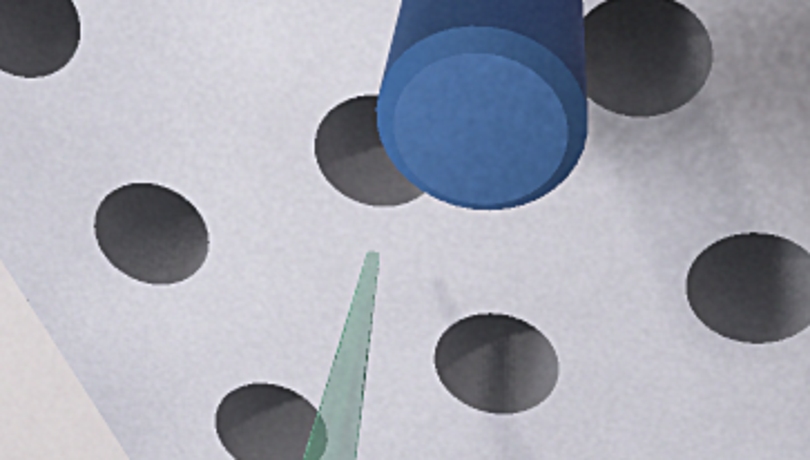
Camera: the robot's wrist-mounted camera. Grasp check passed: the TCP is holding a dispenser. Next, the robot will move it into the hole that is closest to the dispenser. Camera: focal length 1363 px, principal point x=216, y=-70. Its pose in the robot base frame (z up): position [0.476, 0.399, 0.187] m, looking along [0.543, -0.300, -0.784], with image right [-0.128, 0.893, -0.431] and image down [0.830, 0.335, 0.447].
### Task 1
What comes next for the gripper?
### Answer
Shift the dispenser 2.6 mm closer to the camera. Then guide it straight in.
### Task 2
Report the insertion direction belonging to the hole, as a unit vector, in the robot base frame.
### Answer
[0.16, -0.19, -0.97]
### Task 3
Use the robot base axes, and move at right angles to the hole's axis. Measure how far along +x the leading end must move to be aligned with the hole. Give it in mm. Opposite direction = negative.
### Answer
-2.5
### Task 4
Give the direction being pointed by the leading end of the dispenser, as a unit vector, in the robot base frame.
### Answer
[0.17, -0.19, -0.97]
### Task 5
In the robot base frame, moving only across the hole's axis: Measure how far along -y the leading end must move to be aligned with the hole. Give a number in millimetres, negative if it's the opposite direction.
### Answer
1.9
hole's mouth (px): x=377, y=151
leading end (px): x=373, y=256
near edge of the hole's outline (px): x=389, y=96
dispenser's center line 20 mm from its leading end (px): x=343, y=398
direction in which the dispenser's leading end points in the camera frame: [0.23, -0.36, 0.91]
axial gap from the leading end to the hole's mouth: 14.2 mm
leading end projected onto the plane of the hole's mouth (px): x=389, y=177
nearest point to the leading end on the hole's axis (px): x=359, y=229
